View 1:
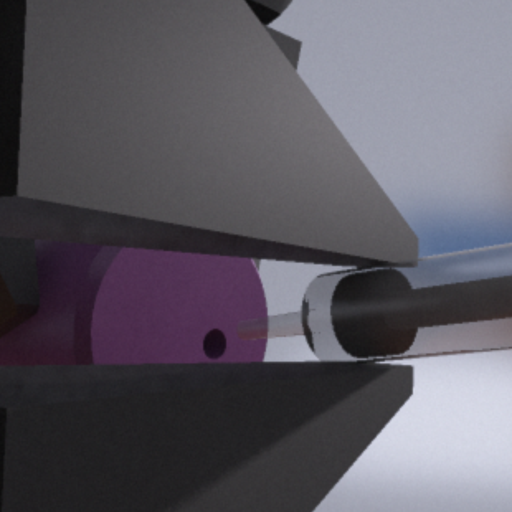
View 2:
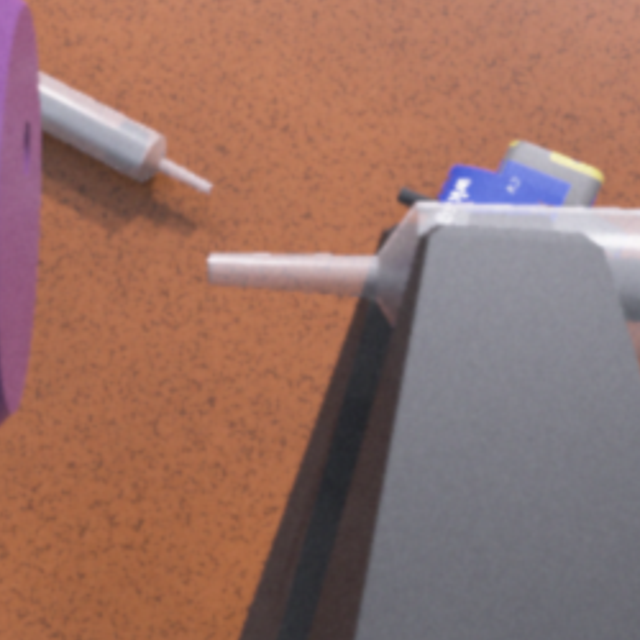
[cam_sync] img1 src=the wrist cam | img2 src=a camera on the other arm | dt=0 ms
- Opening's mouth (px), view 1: (214, 344)
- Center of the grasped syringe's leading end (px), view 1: (243, 330)
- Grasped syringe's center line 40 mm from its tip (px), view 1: (475, 301)
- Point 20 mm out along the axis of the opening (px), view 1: (305, 350)
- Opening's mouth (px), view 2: (26, 148)
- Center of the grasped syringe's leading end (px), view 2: (210, 269)
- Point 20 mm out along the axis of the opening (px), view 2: (248, 154)
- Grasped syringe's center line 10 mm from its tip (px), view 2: (327, 274)
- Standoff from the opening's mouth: 16.8 mm
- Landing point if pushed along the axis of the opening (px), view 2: (20, 262)
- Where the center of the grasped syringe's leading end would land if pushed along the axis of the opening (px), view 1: (166, 326)

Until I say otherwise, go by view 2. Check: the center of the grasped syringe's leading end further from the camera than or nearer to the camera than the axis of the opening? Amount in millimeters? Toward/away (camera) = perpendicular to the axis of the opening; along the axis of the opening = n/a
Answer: Nearer, 2.9 mm

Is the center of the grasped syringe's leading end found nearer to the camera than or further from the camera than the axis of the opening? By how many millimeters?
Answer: Nearer, 2.9 mm

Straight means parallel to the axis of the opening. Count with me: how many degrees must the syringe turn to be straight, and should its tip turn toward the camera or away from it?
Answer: 8 degrees, toward the camera.

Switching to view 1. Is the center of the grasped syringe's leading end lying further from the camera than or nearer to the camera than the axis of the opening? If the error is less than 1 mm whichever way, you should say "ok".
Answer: Nearer

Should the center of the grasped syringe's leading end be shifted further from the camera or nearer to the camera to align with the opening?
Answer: Further

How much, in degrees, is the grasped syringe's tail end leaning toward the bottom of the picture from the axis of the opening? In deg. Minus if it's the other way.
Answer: -7

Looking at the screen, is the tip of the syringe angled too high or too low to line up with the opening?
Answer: Too low
